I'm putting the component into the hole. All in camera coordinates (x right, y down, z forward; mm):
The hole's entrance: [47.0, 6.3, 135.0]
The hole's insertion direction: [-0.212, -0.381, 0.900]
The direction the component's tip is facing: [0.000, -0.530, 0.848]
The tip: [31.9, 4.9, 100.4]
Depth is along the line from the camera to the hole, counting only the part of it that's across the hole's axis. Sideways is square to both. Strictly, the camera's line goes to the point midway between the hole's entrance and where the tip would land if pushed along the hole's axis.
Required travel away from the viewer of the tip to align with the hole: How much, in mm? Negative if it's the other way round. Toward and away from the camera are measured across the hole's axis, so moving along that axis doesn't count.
25.9
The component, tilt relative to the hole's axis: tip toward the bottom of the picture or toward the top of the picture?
Up
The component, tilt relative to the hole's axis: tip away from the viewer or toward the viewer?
Away
